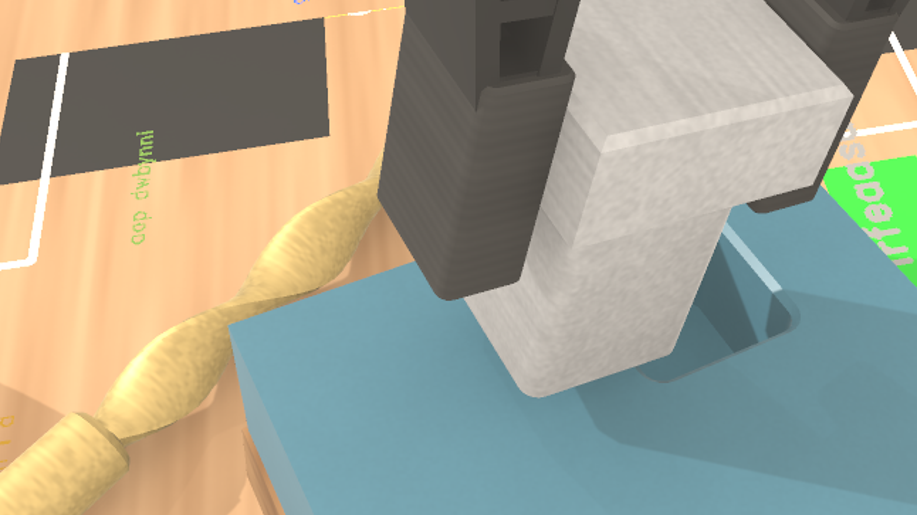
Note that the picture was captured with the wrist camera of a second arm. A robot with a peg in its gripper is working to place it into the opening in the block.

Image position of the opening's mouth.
(683, 290)
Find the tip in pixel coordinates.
(561, 315)
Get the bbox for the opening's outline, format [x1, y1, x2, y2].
[567, 209, 801, 382]
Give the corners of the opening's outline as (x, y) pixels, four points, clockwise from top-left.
(567, 260), (708, 209), (801, 320), (654, 382)
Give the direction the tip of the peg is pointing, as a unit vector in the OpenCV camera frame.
[-0.24, 0.72, 0.65]
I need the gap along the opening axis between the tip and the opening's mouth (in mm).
3.2
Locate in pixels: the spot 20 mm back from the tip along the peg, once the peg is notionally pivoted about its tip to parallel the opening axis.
(570, 204)
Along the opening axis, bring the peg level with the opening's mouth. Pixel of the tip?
(559, 331)
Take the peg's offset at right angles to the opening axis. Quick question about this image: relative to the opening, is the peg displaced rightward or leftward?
It's displaced leftward.
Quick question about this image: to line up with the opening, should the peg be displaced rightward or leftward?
It should be displaced rightward.
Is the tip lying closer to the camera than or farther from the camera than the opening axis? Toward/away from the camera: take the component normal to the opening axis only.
Closer
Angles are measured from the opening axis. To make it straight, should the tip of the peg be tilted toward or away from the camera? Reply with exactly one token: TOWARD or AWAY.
AWAY
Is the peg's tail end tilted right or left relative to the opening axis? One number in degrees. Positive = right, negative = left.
8
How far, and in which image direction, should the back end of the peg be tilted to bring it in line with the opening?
8° to the left
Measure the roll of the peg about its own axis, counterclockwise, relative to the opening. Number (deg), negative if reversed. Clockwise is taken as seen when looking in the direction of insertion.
1
